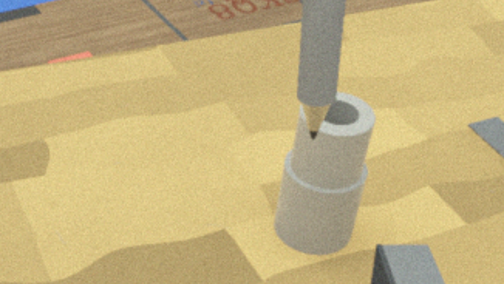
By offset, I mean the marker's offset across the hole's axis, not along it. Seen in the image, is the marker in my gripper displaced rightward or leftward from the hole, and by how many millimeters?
Leftward, 6 mm
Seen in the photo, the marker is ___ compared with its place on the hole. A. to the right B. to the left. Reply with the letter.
B
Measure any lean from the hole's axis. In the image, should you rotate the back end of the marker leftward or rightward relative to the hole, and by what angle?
Rightward, 5°
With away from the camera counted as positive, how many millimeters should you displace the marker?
31 mm
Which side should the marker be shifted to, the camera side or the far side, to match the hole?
The far side, 31 mm.
